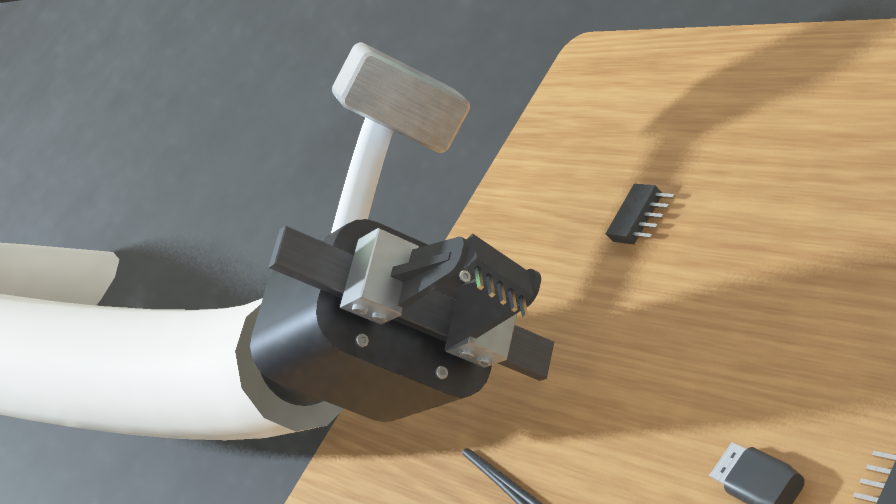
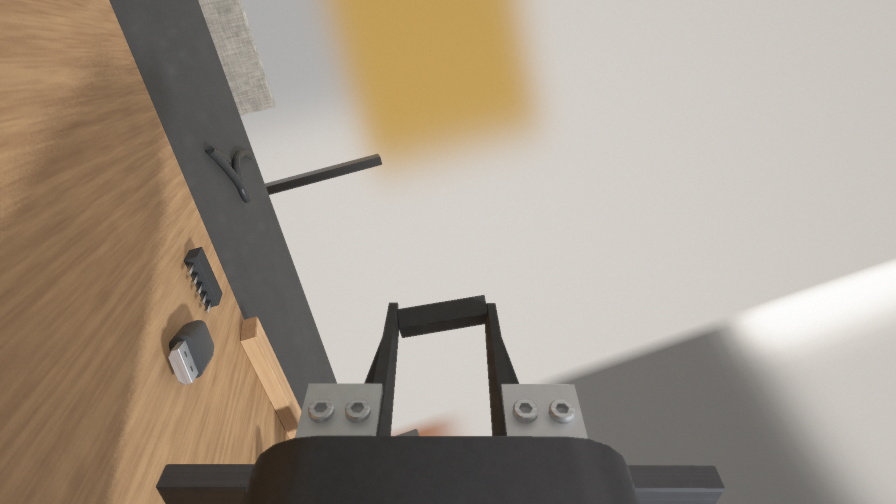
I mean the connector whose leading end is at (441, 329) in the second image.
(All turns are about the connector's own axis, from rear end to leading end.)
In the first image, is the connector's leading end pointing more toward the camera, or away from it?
toward

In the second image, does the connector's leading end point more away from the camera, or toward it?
away

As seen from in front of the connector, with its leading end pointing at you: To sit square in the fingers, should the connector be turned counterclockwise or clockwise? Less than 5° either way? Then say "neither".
counterclockwise

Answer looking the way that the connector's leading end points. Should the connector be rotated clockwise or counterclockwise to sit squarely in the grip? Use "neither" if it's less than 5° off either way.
clockwise
